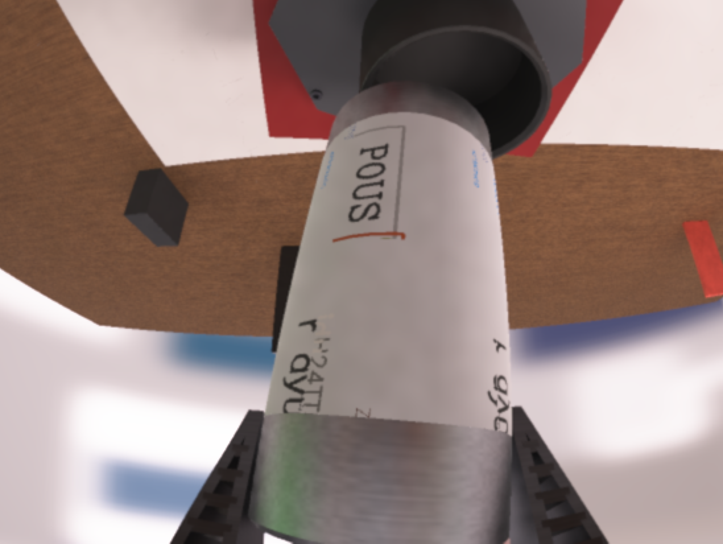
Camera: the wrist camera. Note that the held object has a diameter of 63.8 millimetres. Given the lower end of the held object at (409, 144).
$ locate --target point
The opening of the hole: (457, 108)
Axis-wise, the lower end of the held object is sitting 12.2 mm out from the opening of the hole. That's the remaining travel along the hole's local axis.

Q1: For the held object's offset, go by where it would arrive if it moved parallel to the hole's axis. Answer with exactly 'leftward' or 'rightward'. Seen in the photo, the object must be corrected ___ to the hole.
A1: rightward
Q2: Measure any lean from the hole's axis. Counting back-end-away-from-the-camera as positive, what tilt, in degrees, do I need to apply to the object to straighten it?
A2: 8 degrees
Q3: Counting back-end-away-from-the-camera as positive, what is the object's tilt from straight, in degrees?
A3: -8 degrees
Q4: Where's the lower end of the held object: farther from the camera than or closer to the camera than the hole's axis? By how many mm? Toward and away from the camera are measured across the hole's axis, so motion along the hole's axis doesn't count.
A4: Farther, 5.3 mm
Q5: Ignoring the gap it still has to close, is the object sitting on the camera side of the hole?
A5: No
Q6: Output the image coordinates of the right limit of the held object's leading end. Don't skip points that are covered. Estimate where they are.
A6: (483, 140)
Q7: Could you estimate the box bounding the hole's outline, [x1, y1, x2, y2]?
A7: [368, 35, 543, 163]
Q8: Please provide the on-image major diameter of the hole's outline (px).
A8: 175 px
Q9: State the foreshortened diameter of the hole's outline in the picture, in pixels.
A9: 126 px
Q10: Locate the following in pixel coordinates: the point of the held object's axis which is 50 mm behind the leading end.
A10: (402, 248)
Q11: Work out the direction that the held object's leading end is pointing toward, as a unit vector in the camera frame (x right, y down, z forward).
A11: [0.09, -0.80, 0.59]
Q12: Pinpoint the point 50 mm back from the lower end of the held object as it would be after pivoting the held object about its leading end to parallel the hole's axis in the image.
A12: (416, 257)
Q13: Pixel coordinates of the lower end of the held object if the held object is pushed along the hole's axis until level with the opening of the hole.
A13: (408, 123)
